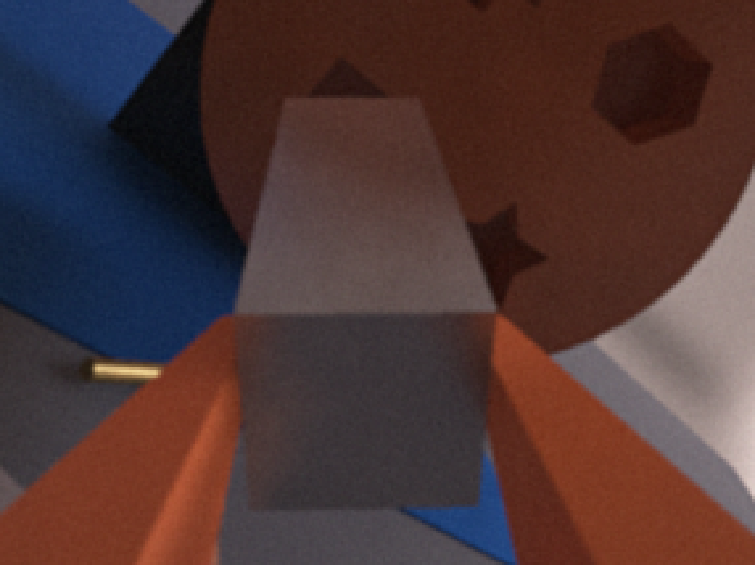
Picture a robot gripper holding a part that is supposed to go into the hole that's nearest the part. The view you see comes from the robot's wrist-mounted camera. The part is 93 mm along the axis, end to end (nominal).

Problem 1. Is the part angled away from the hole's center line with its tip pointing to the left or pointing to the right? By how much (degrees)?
left, 1°
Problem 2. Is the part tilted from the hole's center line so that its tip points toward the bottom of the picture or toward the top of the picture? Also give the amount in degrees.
up, 8°
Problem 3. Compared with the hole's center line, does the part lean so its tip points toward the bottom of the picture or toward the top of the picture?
up
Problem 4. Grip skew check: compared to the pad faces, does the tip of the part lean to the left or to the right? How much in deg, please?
left, 1°
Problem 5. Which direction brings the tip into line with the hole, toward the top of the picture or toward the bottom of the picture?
down
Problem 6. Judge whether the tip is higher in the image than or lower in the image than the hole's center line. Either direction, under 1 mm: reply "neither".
higher
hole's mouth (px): (347, 135)
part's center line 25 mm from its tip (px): (354, 201)
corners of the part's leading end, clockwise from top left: (285, 97), (419, 97), (414, 217), (290, 218)
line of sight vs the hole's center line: 11°
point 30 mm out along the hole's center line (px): (345, 157)
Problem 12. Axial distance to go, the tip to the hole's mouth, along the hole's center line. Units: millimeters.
Can't tell exactly from nearly end-on: probably 33 to 56 mm. A side view would help.
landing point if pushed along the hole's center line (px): (353, 130)
